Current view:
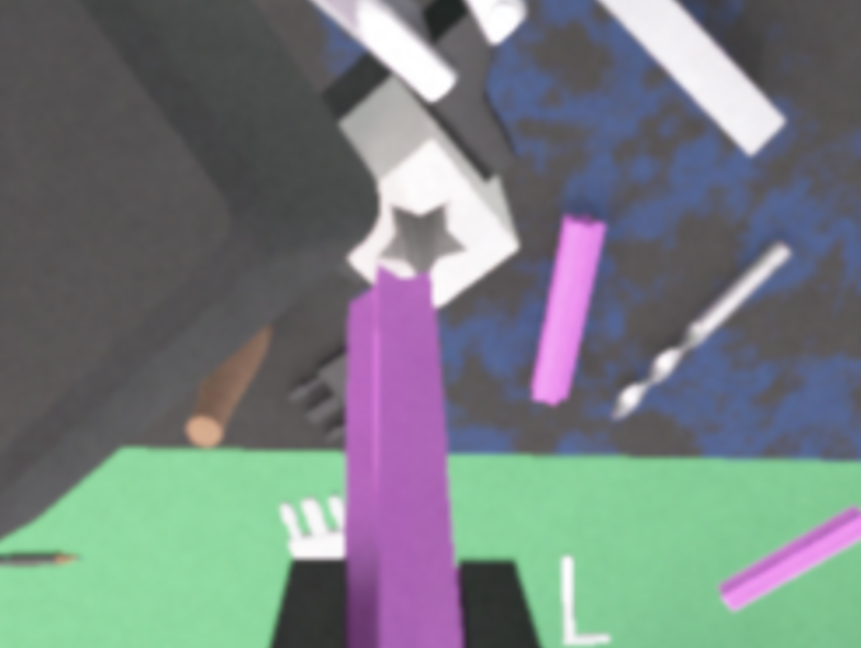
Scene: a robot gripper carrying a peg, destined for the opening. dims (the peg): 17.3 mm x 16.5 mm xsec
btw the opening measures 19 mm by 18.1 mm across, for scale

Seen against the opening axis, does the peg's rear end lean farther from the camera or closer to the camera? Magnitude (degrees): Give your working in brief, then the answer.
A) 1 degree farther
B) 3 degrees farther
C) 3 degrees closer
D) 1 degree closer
Tip at (396, 299)
50 mm back along its center line: (402, 485)
If it were straight, that would be at (415, 478)
The difference has a component of 6.1 px farther from the camera
At about 4.63 px/mm, that's 6.1 / 4.63 = 1.3 mm
Its rear end leans asin(1.3 / 50) = 1° that way, so its tip points closer to the camera
Answer: A
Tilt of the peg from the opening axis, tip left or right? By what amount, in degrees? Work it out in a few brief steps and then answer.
Tip at (396, 299)
50 mm back along its center line: (402, 485)
If it were straight, that would be at (415, 478)
The difference has a component of 14.2 px left
At about 6.4 px/mm, that's 14.2 / 6.4 = 2.2 mm
Its rear end leans asin(2.2 / 50) = 3° that way, so its tip points right
Answer: right, 3 degrees
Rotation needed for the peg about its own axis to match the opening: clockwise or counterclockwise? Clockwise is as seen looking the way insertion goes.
counterclockwise
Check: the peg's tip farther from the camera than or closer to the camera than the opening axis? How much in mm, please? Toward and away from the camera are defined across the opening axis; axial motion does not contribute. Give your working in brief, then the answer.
Tip at (396, 299), opening at (421, 240)
Gap along the axis ≈ 9.3 mm
Pushed straight in, it lands at (393, 273)
Its miss has a component of 29.1 px farther from the camera
Scale that way ≈ 4.61 px/mm
Offset = 29.1 / 4.61 = 6.3 mm
Answer: farther, 6.3 mm
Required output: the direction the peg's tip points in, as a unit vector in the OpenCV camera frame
[-0.03, -0.76, 0.65]
